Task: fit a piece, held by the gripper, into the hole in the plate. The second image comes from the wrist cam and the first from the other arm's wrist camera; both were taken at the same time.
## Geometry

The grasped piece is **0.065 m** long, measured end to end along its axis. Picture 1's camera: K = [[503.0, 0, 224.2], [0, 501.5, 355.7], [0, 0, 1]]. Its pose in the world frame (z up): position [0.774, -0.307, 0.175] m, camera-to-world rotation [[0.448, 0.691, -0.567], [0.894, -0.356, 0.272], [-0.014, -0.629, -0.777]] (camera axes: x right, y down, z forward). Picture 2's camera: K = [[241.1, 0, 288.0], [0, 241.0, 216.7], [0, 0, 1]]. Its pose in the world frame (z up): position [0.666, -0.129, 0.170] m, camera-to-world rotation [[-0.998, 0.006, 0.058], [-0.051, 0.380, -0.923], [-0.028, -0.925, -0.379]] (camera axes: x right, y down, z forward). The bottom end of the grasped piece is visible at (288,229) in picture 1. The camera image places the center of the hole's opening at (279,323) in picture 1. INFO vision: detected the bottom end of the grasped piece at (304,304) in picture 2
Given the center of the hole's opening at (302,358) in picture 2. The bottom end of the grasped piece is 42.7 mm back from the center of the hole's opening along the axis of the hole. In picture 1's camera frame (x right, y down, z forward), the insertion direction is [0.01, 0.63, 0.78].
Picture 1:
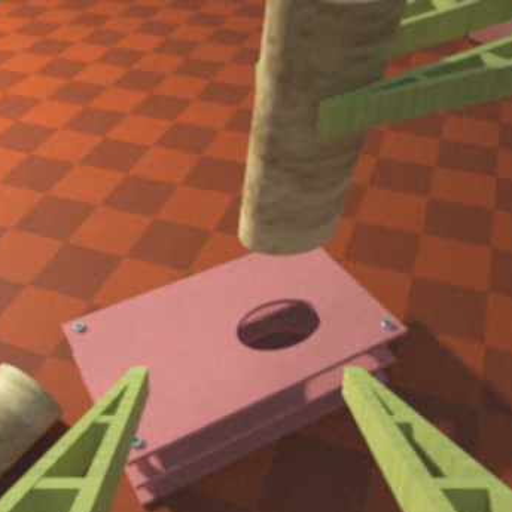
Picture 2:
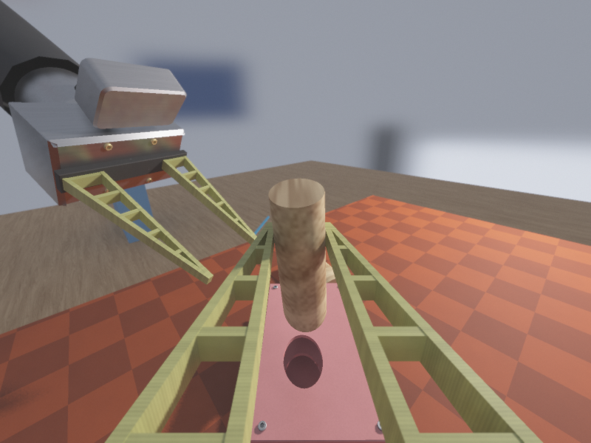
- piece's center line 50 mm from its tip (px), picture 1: (326,58)
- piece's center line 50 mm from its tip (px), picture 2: (298,223)
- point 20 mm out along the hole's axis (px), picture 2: (302,334)
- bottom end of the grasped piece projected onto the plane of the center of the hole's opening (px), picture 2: (304,359)
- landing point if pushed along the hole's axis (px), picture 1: (279,321)

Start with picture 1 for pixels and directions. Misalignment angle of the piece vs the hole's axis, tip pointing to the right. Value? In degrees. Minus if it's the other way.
-5

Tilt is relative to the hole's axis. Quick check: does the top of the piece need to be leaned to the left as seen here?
Yes.

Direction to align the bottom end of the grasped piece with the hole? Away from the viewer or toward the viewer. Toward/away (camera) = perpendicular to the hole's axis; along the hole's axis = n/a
toward

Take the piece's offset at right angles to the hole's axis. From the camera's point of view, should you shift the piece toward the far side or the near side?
The near side

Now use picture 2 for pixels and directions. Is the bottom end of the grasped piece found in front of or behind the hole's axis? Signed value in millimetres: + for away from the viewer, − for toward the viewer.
-0.7
